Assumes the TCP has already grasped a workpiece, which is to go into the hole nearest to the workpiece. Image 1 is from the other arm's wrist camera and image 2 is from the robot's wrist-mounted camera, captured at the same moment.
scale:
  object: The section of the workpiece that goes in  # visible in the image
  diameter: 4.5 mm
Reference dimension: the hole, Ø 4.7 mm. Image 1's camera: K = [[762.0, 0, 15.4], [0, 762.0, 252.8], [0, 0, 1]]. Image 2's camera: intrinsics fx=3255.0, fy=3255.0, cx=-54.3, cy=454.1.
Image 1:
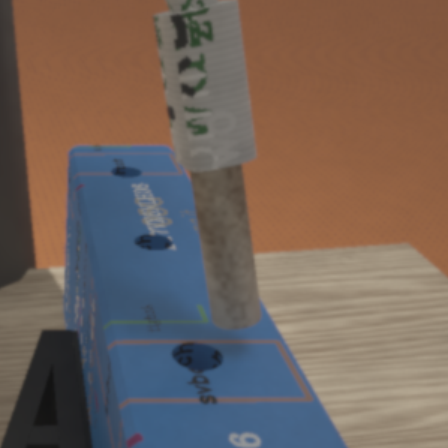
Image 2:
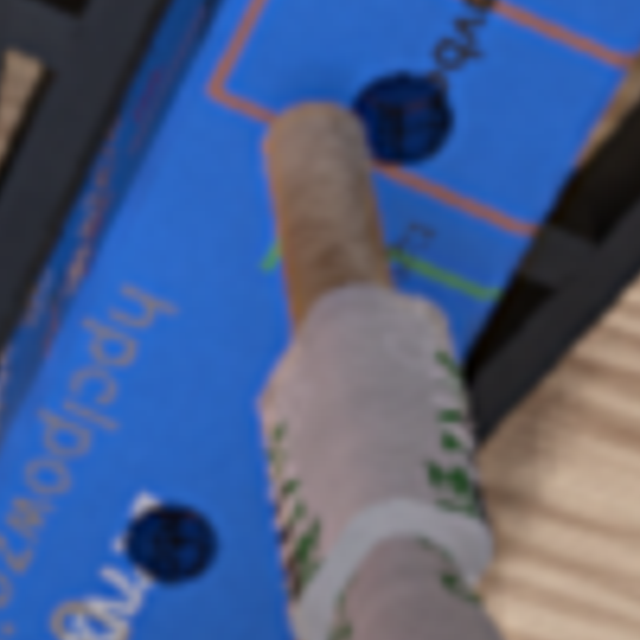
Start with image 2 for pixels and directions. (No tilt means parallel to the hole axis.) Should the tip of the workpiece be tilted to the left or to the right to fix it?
The tip should be tilted to the right.
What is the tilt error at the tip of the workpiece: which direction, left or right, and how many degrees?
Left, 7°
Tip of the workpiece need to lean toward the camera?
No
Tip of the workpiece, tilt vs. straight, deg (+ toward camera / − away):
13°
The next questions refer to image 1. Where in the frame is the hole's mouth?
(197, 356)
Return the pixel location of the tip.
(236, 319)
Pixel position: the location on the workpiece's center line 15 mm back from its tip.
(215, 165)
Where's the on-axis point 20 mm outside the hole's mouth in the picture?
(222, 153)
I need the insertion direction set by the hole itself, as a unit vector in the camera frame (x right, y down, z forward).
[0.00, 0.90, 0.44]
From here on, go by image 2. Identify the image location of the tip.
(313, 140)
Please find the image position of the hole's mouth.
(401, 120)
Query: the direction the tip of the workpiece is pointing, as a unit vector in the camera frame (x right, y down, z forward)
[-0.02, -0.67, 0.74]
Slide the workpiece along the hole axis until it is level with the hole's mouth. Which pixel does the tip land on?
(314, 112)
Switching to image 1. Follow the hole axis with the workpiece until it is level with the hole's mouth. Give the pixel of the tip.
(232, 348)
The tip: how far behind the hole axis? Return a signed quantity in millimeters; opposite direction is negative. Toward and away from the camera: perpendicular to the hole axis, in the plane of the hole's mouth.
2
